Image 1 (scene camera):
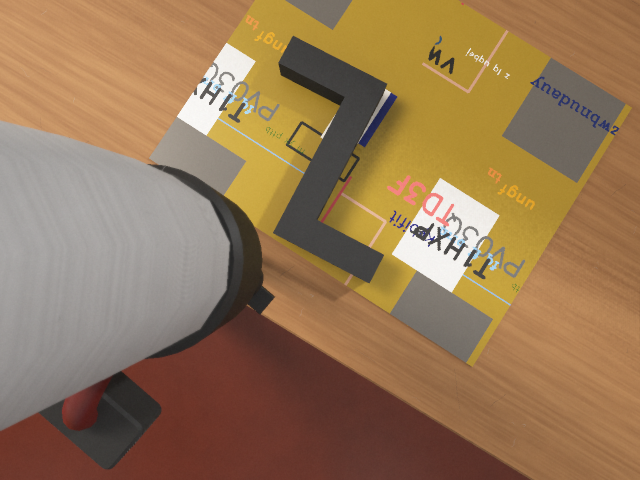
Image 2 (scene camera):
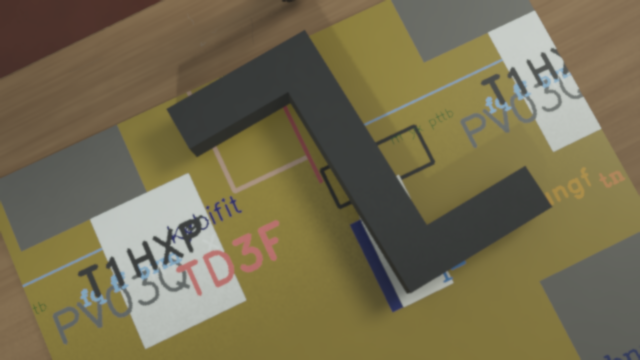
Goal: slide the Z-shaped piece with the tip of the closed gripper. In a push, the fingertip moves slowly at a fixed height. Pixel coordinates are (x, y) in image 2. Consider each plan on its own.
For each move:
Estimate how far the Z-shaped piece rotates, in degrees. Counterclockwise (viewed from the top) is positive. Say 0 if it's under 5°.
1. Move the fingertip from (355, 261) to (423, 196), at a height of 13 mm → 24
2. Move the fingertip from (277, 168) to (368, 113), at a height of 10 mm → -22
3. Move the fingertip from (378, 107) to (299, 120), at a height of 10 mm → 17
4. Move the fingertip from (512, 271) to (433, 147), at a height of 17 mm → 16
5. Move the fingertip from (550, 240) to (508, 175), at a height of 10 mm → 10
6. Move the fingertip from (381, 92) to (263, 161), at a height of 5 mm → 34
